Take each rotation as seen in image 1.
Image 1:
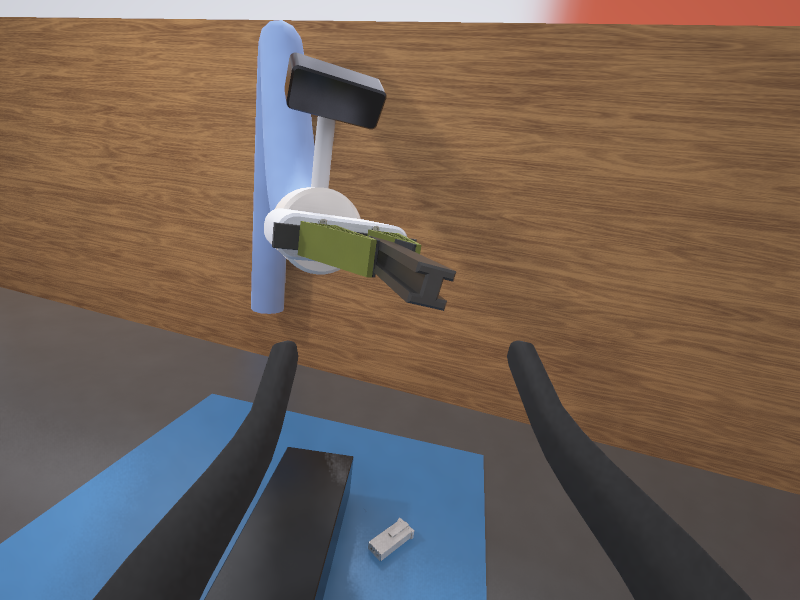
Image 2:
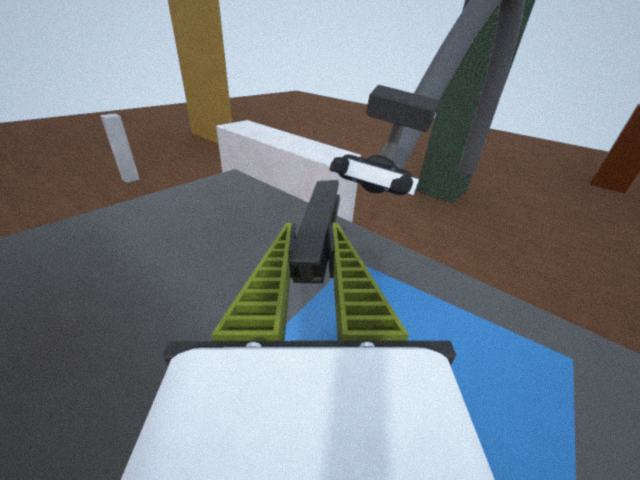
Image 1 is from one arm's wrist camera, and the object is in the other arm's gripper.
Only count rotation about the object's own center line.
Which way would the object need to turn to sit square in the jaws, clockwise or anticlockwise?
anticlockwise
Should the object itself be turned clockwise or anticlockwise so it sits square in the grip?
anticlockwise
